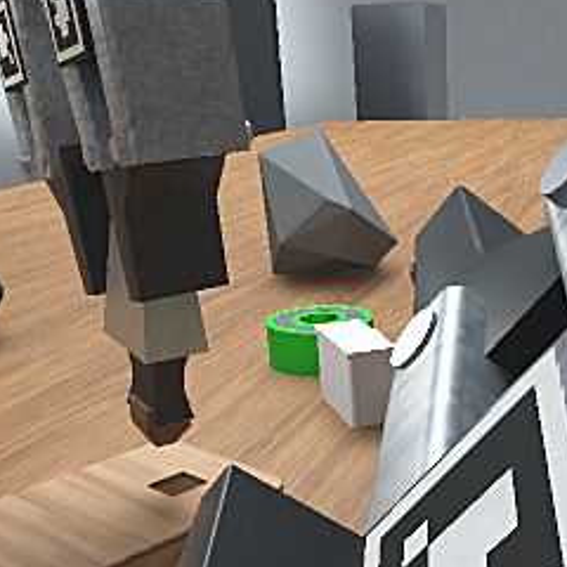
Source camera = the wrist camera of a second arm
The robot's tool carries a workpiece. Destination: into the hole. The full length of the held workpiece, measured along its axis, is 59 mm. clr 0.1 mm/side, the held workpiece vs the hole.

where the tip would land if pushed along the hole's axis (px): (168, 485)
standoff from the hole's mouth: 11.6 mm

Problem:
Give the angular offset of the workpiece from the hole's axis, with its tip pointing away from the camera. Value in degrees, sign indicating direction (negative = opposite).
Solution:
6

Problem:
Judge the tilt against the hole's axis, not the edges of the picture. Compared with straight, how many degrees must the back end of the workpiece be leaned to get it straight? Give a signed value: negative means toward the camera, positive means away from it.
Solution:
+6°

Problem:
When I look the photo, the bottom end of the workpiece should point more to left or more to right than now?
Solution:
right

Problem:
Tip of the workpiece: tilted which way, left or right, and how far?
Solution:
4° to the left
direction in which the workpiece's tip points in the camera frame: [-0.07, 0.88, 0.47]

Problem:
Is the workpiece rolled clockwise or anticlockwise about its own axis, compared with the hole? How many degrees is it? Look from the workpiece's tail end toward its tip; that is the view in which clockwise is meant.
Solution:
clockwise, 11°
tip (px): (162, 441)
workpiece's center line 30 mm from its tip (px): (153, 321)

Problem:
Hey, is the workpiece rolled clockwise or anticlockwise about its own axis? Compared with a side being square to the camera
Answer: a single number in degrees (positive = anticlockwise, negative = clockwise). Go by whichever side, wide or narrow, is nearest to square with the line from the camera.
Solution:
24
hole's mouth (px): (177, 483)
